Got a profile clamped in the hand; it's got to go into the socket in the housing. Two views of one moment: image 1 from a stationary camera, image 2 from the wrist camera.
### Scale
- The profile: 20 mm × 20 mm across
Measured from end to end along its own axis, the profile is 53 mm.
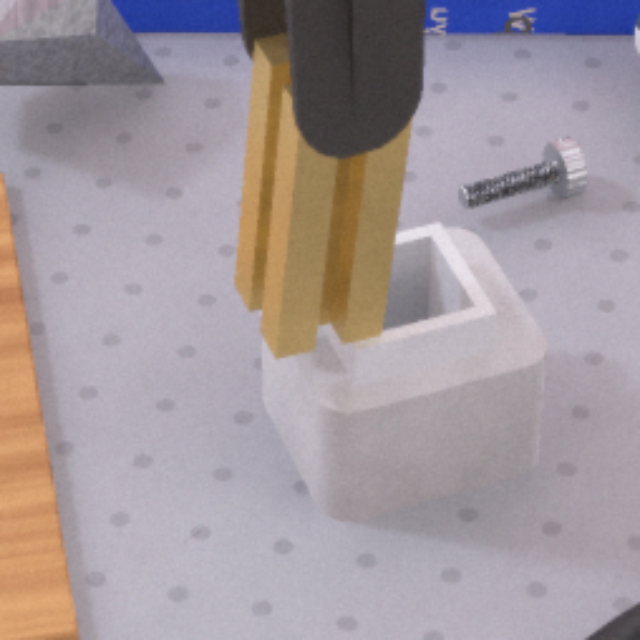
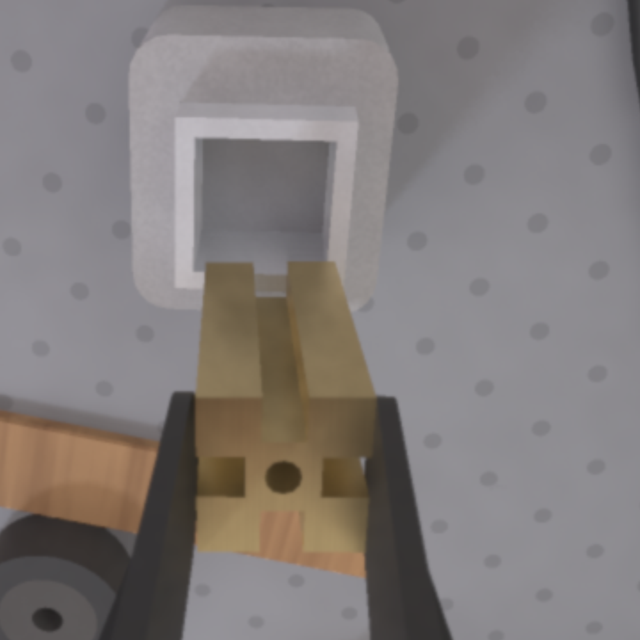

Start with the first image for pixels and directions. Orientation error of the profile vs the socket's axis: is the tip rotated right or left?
left
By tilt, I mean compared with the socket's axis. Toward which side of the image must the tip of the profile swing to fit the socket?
Right
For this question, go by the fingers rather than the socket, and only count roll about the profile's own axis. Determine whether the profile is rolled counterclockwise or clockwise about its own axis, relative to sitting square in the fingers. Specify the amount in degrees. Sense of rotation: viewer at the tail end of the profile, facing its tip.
0 degrees
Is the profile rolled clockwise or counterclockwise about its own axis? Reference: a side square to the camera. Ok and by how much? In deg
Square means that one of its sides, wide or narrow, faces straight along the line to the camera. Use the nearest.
counterclockwise, 26 degrees
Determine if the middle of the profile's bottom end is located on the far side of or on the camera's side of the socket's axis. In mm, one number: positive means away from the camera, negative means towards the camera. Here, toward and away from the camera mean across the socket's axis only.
-8
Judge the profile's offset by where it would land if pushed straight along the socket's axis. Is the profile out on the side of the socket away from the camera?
No
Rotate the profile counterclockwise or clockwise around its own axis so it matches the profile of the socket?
clockwise
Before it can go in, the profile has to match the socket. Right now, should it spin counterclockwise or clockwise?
clockwise
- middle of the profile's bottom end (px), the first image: [307, 310]
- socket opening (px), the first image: [398, 284]
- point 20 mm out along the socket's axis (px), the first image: [400, 197]
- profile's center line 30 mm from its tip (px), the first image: [322, 177]
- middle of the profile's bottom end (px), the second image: [268, 323]
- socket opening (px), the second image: [262, 208]
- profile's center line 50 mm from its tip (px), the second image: [282, 464]
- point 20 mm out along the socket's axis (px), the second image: [259, 256]
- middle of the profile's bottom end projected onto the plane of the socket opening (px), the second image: [269, 319]
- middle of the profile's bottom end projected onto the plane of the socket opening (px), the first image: [307, 316]
